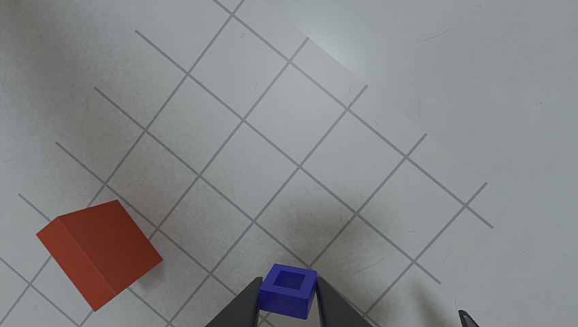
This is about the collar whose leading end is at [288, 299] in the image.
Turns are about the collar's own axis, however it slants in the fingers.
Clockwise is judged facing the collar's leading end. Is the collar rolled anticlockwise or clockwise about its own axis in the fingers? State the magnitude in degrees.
16 degrees anticlockwise
